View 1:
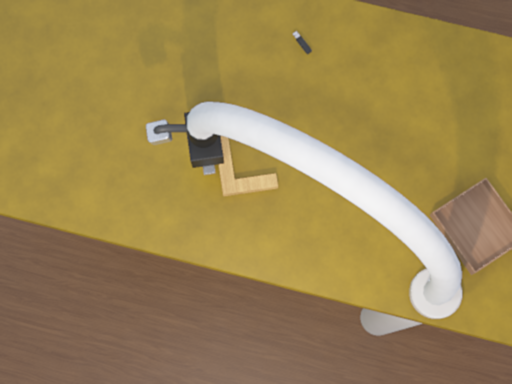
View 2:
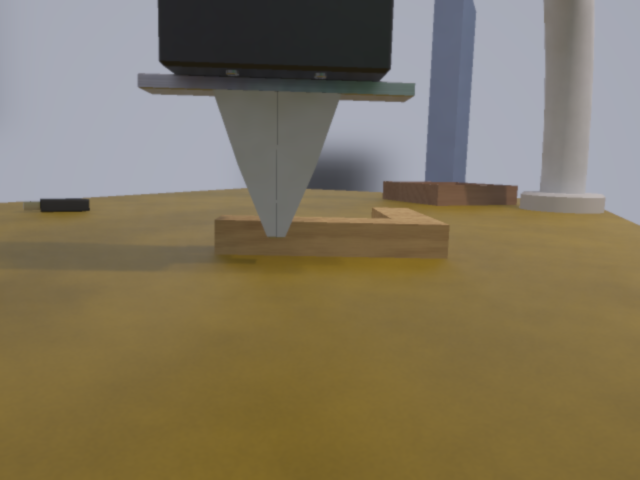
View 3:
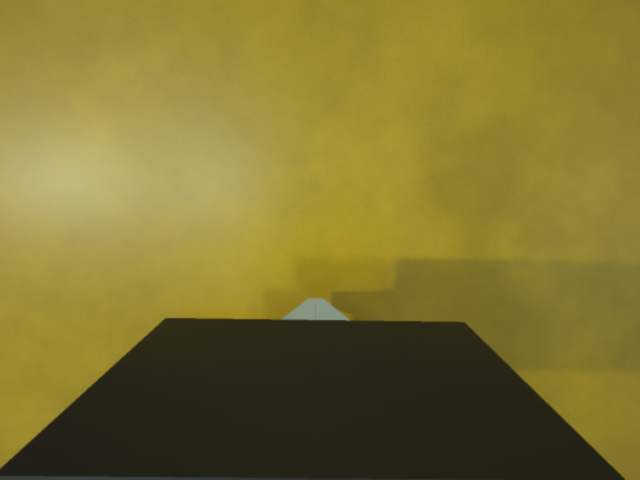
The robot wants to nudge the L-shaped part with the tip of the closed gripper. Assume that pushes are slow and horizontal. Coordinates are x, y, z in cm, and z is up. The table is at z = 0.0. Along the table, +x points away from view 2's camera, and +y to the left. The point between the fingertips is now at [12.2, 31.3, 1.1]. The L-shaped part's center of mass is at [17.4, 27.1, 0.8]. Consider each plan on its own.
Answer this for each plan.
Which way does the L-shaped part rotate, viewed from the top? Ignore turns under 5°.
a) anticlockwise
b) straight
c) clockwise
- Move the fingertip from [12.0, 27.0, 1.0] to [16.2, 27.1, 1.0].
b
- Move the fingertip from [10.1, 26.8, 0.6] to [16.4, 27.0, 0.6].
b
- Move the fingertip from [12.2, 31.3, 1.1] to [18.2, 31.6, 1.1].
c
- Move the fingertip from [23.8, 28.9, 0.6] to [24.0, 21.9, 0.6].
c
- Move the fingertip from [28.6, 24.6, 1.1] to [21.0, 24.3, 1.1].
c
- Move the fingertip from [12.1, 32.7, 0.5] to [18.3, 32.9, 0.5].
c
